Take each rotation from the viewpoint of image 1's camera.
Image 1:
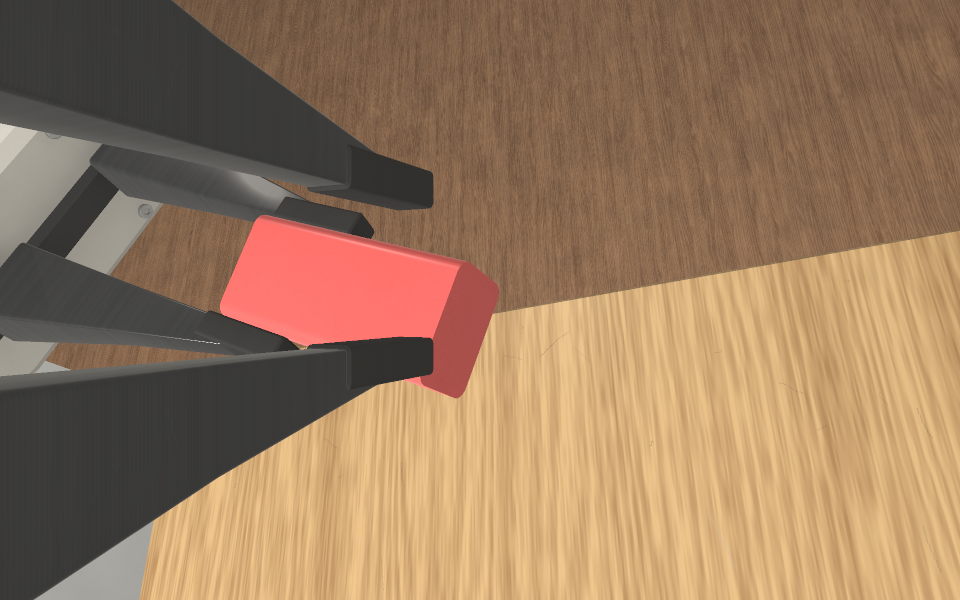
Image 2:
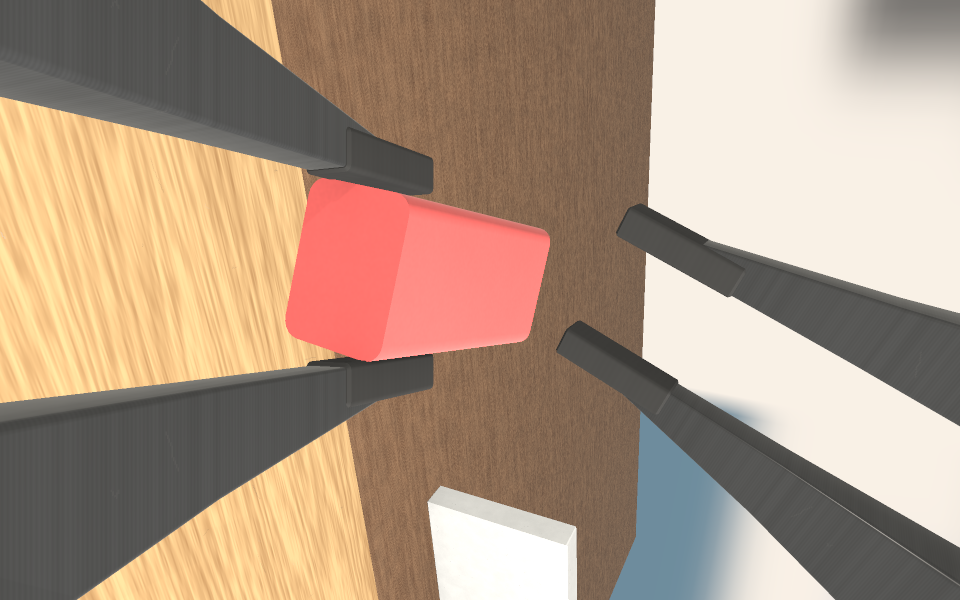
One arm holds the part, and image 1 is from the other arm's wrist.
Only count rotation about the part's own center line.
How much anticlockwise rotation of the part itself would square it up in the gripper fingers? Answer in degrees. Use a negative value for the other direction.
-13.8

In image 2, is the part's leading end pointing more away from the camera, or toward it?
away
